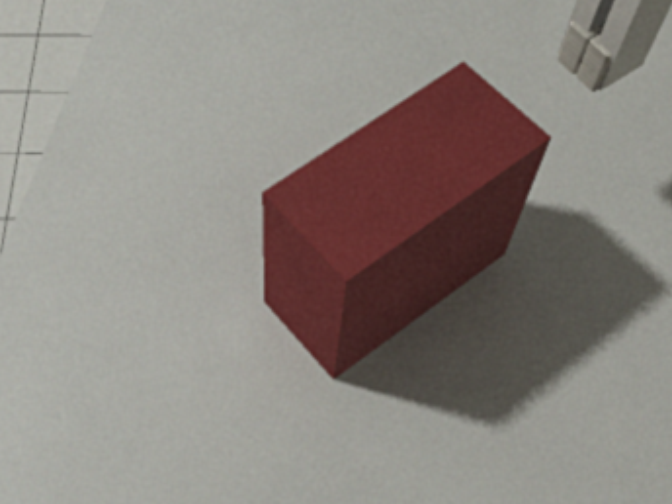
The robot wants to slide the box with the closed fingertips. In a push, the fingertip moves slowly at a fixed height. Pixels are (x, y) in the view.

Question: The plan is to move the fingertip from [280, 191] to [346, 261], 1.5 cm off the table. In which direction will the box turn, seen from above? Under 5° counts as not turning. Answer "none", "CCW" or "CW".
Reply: CCW
